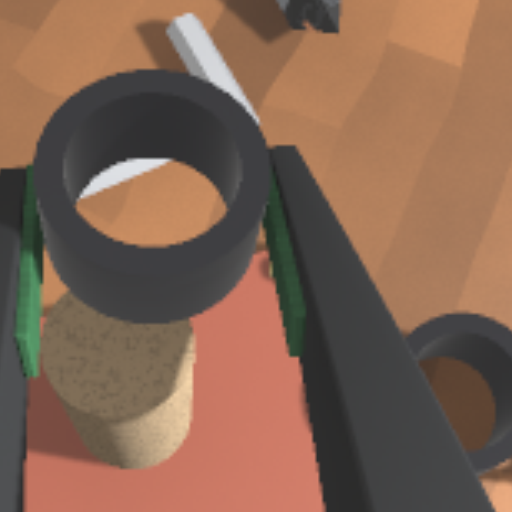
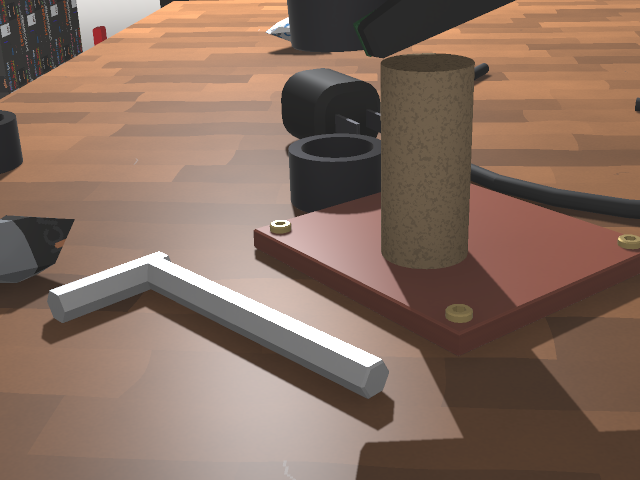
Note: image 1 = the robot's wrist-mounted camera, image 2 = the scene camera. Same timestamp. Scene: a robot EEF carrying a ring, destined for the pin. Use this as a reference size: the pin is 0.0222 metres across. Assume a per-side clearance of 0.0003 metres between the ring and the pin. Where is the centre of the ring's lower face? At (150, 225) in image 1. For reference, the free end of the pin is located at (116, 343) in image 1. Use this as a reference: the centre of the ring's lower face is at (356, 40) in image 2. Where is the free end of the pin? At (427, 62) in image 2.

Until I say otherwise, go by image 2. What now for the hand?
Swing the ring's top 3.8° right, pivoting on its bottom. Move the ring 16.6 mm right and 2.1 mm to the far side. Then guide it straight on.
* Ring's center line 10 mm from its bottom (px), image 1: (151, 193)
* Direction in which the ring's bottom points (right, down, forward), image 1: [0.06, 0.53, 0.84]
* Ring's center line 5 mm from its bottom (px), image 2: (355, 18)
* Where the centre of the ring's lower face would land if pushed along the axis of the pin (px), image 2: (357, 64)
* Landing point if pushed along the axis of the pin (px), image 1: (152, 240)
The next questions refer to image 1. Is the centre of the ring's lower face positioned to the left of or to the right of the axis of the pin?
Right
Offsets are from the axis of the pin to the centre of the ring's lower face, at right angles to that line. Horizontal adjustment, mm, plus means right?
-7.2 mm
